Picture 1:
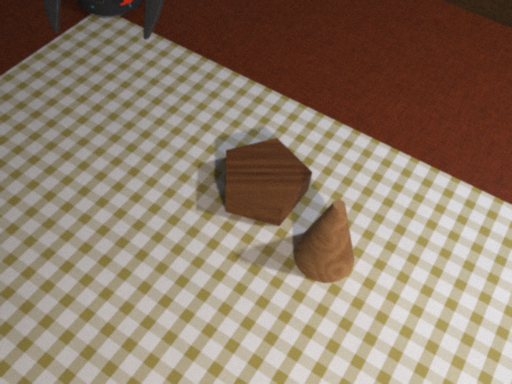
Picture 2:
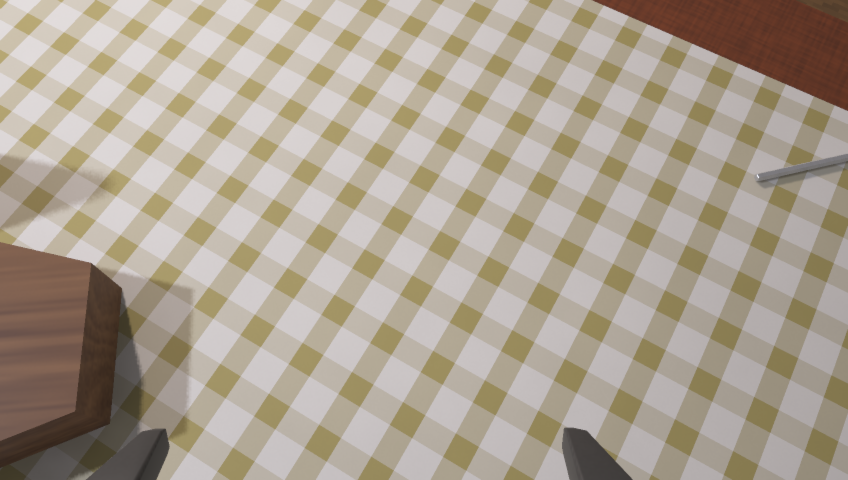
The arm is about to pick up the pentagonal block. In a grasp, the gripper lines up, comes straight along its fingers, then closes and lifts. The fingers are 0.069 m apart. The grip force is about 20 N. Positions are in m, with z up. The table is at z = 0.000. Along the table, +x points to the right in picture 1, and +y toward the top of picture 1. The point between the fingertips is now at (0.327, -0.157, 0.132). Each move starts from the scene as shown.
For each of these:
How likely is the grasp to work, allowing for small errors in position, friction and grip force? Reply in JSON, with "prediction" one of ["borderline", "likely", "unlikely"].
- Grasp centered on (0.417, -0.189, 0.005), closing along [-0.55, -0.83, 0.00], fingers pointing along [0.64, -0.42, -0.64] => {"prediction": "unlikely"}
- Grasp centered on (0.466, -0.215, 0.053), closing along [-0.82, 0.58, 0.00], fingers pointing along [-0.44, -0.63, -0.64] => {"prediction": "unlikely"}
